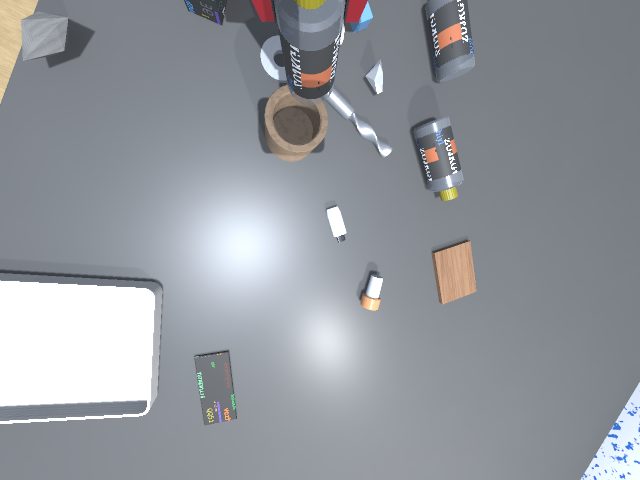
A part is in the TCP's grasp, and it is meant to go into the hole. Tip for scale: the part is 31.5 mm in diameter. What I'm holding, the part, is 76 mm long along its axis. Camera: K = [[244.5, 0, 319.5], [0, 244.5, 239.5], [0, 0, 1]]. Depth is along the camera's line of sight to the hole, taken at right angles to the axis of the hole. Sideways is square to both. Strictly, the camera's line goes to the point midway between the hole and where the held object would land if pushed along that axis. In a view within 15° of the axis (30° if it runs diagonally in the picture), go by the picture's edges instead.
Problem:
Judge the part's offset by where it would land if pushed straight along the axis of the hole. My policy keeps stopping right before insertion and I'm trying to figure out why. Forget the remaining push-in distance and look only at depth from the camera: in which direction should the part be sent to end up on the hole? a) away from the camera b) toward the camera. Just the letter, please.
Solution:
b
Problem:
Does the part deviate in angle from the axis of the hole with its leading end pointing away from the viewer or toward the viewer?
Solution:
Toward
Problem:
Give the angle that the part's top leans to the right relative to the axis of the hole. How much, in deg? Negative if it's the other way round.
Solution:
-13
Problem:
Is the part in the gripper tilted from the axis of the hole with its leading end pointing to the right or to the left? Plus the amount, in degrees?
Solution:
Right, 13°
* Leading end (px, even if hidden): (310, 83)
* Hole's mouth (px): (297, 118)
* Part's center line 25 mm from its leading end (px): (310, 57)
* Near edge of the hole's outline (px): (288, 141)
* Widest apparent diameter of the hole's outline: 52 px
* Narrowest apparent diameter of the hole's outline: 46 px
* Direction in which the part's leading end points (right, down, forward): [-0.03, -0.03, 1.00]
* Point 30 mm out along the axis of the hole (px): (303, 103)
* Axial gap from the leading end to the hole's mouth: 3.4 mm
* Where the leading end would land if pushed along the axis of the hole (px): (309, 85)
